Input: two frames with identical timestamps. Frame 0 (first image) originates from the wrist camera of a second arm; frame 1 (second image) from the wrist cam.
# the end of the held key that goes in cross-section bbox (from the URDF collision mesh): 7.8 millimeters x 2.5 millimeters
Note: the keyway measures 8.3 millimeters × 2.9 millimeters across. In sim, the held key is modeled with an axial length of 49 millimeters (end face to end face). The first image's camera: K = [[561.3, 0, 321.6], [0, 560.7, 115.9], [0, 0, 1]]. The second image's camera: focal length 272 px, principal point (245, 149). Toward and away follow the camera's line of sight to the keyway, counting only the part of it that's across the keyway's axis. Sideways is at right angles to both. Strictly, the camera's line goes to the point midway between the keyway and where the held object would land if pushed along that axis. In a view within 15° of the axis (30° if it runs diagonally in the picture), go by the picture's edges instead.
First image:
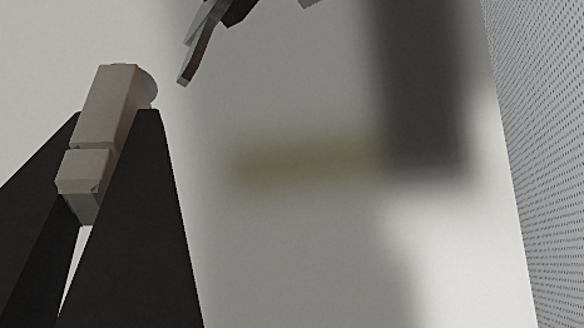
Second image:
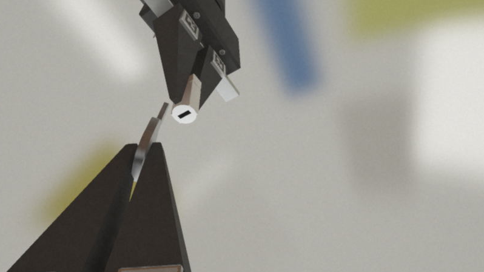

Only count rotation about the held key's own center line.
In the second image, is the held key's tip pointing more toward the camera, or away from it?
Away

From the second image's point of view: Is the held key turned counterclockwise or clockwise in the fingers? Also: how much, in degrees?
24° clockwise

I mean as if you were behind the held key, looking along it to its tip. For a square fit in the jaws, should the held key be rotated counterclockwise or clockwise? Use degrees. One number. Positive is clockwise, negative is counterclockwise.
-24

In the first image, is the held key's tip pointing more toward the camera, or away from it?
Toward
